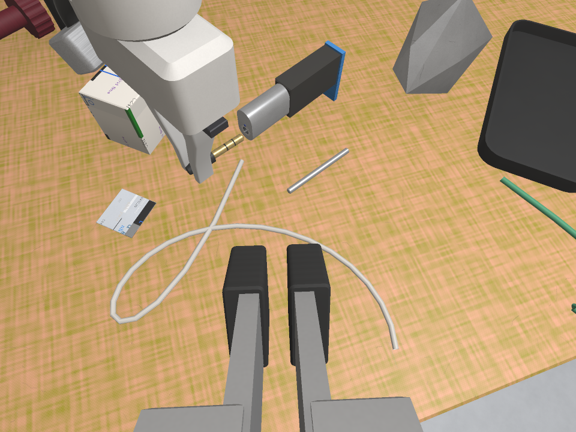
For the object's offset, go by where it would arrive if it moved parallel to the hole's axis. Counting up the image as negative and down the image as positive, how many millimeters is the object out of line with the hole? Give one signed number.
+2 mm
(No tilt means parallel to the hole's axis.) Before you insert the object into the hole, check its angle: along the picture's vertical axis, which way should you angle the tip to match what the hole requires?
Up
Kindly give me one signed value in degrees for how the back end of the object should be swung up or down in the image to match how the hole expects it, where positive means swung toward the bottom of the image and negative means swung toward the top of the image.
+3°
